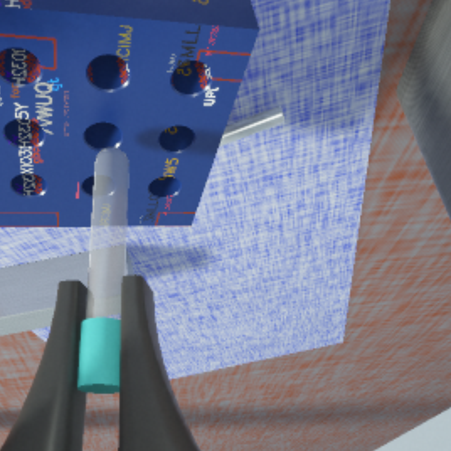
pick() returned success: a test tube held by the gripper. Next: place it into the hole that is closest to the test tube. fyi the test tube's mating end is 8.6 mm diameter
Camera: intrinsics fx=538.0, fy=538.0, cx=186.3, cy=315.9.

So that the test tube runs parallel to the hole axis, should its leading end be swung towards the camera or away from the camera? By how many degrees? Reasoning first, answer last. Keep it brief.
If it were straight, the test tube would be seen about 47° from end-on
It's seen about 53° from end-on
Its tail end leans 53 - 47 = 6° away from the camera, so its leading end points towards the camera
Final answer: away, 6 deg
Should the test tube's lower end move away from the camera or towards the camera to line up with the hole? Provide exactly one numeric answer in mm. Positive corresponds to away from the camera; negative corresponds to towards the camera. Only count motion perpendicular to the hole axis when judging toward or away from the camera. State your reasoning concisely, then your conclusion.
Leading end at (112, 150), hole at (103, 137)
Gap along the axis ≈ 5.1 mm
Pushed straight in, it lands at (111, 135)
Its miss has a component of 0.9 px towards the camera
Scale that way ≈ 2.84 px/mm
Offset = 0.9 / 2.84 = 0.3 mm
Final answer: 0.3
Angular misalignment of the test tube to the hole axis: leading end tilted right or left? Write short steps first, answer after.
Leading end at (112, 150)
50 mm back along its center line: (103, 336)
If it were straight, that would be at (133, 326)
The difference has a component of 31.0 px left
At about 4.56 px/mm, that's 31.0 / 4.56 = 6.8 mm
Its tail end leans asin(6.8 / 50) = 8° that way, so its leading end points right
Final answer: right
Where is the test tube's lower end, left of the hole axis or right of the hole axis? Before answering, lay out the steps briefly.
Leading end at (112, 150), hole at (103, 137)
Gap along the axis ≈ 5.1 mm
Pushed straight in, it lands at (111, 135)
Its miss has a component of 8.0 px right
Scale that way ≈ 3.86 px/mm
Offset = 8.0 / 3.86 = 2.1 mm
Final answer: right
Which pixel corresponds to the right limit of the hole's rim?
(121, 136)
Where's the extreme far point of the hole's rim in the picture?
(104, 150)
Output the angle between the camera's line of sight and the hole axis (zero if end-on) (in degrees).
46 deg
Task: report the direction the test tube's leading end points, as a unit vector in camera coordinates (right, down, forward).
[-0.01, -0.94, 0.34]
